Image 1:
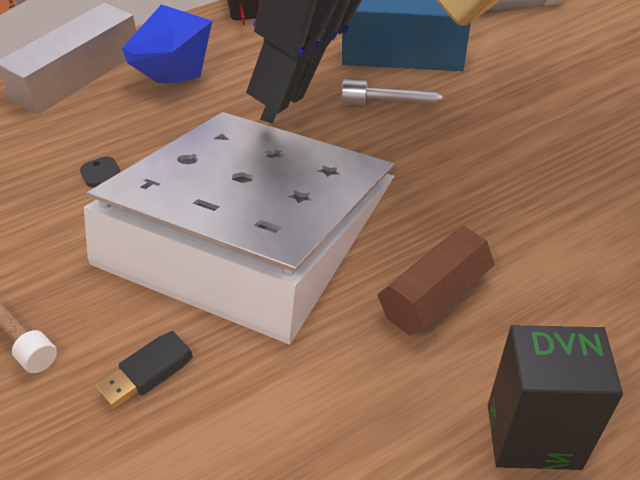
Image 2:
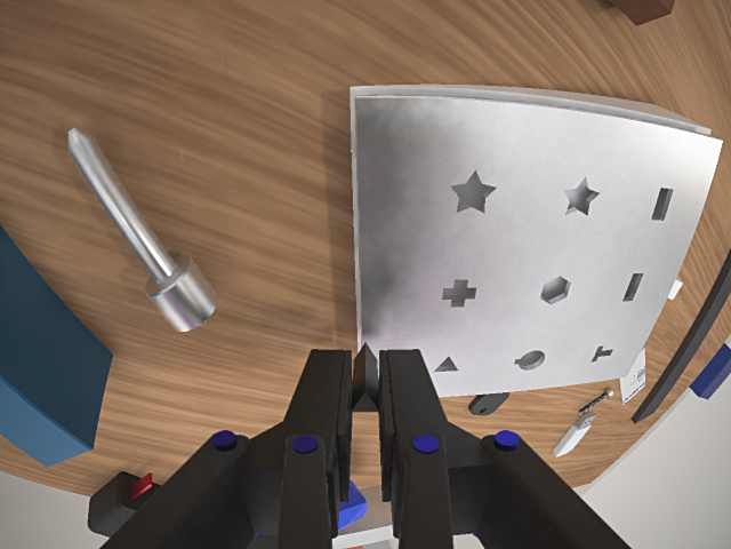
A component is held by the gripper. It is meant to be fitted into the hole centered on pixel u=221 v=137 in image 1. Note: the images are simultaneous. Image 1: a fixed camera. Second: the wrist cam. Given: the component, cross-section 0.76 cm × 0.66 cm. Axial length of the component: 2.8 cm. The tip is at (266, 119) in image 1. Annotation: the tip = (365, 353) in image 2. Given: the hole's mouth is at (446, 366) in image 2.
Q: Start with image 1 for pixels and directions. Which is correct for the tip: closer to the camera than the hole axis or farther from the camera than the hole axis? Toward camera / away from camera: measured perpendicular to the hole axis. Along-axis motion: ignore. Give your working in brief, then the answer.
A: Image 1: tip at (266, 119), hole at (221, 137)
Image 2: tip at (365, 353), hole at (446, 366)
Let g be the gap along the axis, d the offset away from image 1's camera, and s the offset to the right in image 1
s ≈ 23.9 mm
In image 1 it looks 11.3 mm out along the axis: 0.9 g + 0.43 d - 0.01 s = 11.3
In image 2 it looks -24.4 mm across the axis (right is positive): -0.97 d - 0.24 s = -24.4
Solving: g = 3.6 mm, d = 19.2 mm
Answer: farther

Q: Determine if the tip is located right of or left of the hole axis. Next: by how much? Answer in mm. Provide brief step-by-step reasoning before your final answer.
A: Tip at (266, 119), hole at (221, 137)
Gap along the axis ≈ 3.7 mm
Pushed straight in, it lands at (265, 125)
Its miss has a component of 43.5 px right
Scale that way ≈ 1.82 px/mm
Offset = 43.5 / 1.82 = 23.9 mm
Answer: 23.9 mm right

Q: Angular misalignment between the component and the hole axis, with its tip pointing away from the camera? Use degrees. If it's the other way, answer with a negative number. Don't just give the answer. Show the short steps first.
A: Tip at (266, 119)
10 mm back along its center line: (272, 105)
If it were straight, that would be at (267, 102)
The difference has a component of 1.0 px closer to the camera
At about 0.7 px/mm, that's 1.0 / 0.7 = 1.4 mm
Its rear end leans asin(1.4 / 10) = 8° that way, so its tip points farther from the camera
Answer: 8

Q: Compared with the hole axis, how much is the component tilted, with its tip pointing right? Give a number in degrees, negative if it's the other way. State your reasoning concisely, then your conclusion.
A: Tip at (266, 119)
10 mm back along its center line: (272, 105)
If it were straight, that would be at (267, 102)
The difference has a component of 4.9 px right
At about 1.81 px/mm, that's 4.9 / 1.81 = 2.7 mm
Its rear end leans asin(2.7 / 10) = 16° that way, so its tip points left
Answer: -16
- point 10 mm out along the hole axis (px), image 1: (222, 120)
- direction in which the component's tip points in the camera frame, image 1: [-0.38, 0.71, 0.60]
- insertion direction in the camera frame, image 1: [-0.10, 0.84, 0.54]
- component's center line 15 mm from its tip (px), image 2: (365, 378)
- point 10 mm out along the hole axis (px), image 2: (451, 388)
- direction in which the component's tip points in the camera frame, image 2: [0.00, -0.29, 0.96]
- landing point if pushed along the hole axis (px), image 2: (365, 345)
